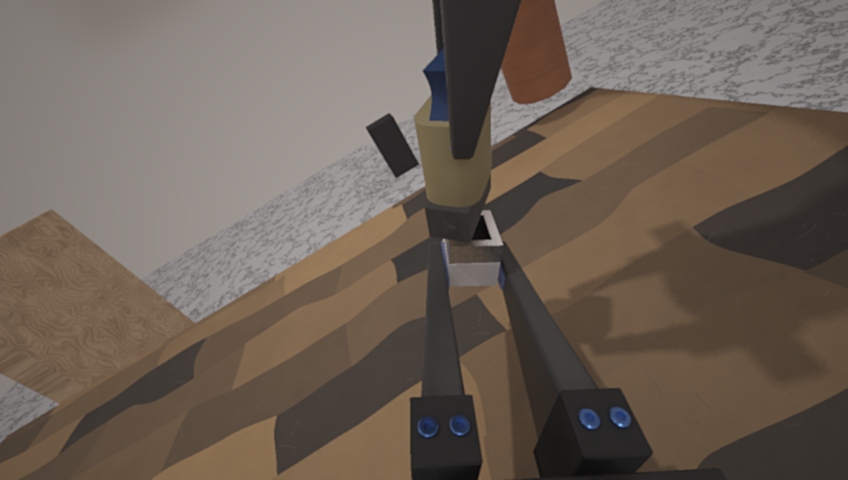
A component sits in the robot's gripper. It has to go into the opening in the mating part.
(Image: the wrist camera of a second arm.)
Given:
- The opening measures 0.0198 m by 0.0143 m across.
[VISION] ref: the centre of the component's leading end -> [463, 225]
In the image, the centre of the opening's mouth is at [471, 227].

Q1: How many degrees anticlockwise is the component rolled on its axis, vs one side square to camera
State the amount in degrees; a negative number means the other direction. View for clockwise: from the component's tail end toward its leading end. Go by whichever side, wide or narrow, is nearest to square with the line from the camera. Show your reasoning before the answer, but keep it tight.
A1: Across its leading end, its midline runs from [451, 223] to [475, 227]
Square to the camera, that would run from [451, 226] to [475, 224]
So it's rolled about 19° clockwise
=> -19
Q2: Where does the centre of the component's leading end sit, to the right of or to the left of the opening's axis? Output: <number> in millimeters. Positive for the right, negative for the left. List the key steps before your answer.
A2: Leading end at [463, 225], opening at [471, 227]
Gap along the axis ≈ 2.2 mm
Pushed straight in, it lands at [463, 229]
Its miss has a component of 8.0 px to the left
Scale that way ≈ 2.2 px/mm
Offset = 8.0 / 2.2 = 3.6 mm
=> -3.6
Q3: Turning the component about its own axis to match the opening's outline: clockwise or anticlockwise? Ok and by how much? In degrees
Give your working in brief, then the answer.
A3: Across its leading end, its midline runs from [451, 223] to [475, 227]
Matched to the opening, that would run from [451, 227] to [475, 223]
So it's rolled about 24° clockwise
=> 24° anticlockwise
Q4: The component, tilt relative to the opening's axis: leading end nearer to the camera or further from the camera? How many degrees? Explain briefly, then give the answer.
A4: Leading end at [463, 225]
30 mm back along its center line: [458, 169]
If it were straight, that would be at [467, 163]
The difference has a component of 4.9 px nearer to the camera
At about 1.05 px/mm, that's 4.9 / 1.05 = 4.7 mm
Its tail end leans asin(4.7 / 30) = 9° that way, so its leading end points further from the camera
=> 9° further
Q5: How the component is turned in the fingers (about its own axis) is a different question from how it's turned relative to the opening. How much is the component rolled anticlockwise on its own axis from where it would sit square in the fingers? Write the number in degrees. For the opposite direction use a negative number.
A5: -23
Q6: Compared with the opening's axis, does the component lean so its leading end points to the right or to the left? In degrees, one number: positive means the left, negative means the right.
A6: -7
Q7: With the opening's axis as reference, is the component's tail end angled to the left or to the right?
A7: left
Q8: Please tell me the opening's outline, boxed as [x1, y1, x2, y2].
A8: [453, 215, 490, 240]
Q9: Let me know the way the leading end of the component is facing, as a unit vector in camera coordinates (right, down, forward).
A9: [0.13, 0.72, 0.68]
